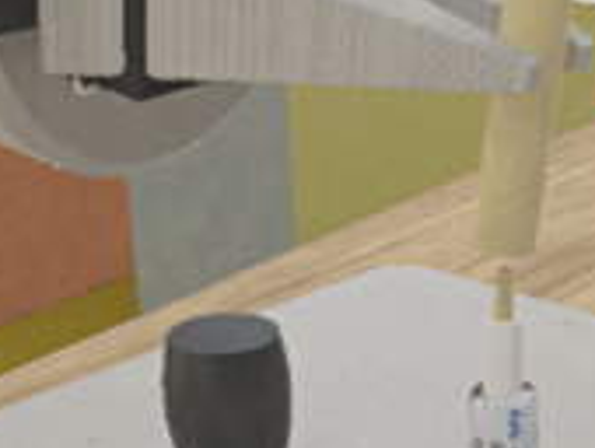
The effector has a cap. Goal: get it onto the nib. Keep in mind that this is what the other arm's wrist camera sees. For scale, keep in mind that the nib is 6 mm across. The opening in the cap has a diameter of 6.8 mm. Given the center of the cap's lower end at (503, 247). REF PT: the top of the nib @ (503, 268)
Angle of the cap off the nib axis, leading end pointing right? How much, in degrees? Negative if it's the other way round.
-7

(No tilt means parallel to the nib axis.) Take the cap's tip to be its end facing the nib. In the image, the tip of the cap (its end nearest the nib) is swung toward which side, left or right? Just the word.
left

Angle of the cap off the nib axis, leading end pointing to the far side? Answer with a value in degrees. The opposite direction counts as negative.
3

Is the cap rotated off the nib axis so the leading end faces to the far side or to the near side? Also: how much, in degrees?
Far side, 3°
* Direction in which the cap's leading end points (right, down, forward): [-0.09, 0.84, 0.54]
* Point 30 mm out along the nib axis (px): (504, 56)
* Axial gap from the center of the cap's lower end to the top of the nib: 3 mm
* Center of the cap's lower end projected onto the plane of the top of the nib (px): (503, 268)
